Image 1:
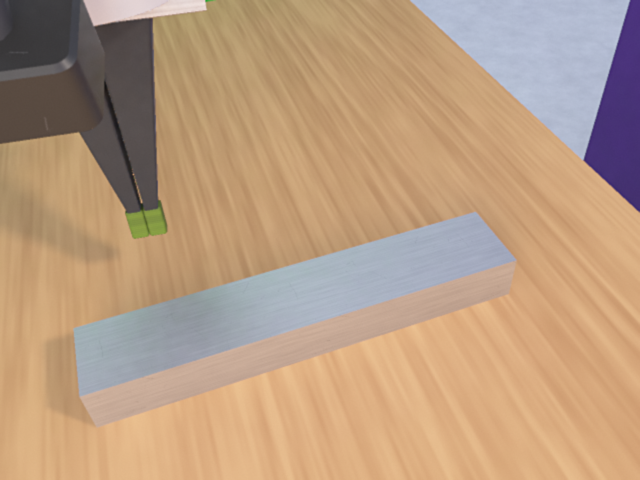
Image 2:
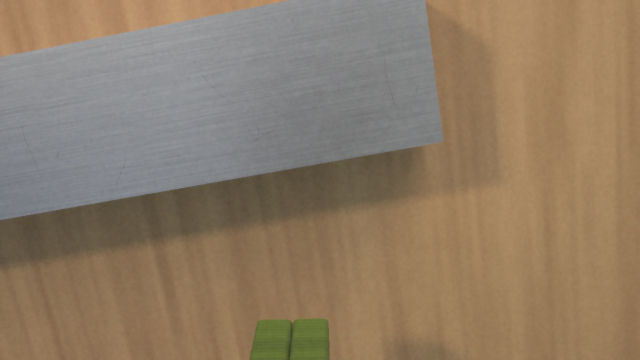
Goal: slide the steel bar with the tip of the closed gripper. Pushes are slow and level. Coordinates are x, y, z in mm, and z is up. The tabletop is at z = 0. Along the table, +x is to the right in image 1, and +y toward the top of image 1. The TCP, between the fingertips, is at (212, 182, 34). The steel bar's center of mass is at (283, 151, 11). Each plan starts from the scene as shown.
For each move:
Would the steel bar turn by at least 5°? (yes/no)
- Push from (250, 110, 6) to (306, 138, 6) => no
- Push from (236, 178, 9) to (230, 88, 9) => yes
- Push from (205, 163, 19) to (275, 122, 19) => yes
